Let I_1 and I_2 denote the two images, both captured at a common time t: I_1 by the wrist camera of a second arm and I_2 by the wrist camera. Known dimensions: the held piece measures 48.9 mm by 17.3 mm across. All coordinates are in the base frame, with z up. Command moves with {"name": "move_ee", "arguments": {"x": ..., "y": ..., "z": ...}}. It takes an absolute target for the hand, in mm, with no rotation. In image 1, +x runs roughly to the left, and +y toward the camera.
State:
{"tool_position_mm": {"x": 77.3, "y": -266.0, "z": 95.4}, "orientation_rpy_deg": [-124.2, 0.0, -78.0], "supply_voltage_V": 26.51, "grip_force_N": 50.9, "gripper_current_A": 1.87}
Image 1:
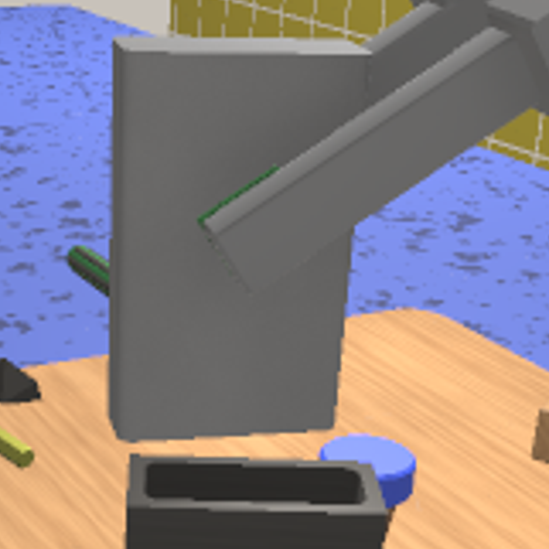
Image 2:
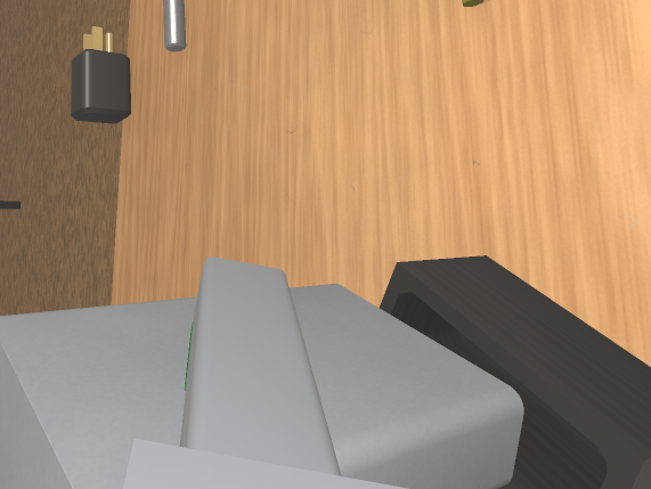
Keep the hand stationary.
{"name": "move_ee", "arguments": {"x": 77.3, "y": -266.0, "z": 95.4}}
